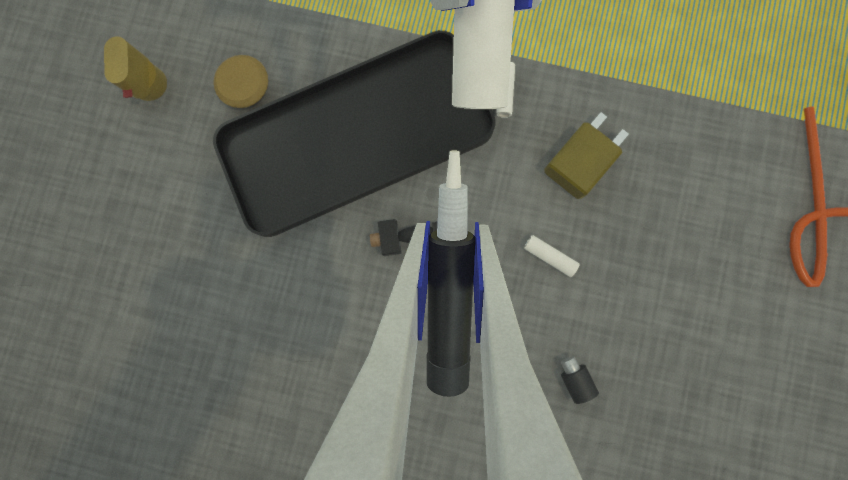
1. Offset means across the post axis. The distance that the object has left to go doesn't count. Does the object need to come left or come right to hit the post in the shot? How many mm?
Left, 5.5 mm

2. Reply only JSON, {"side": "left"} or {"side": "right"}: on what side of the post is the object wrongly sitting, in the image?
{"side": "right"}

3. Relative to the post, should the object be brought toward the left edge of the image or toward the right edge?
It should be brought toward the left edge.
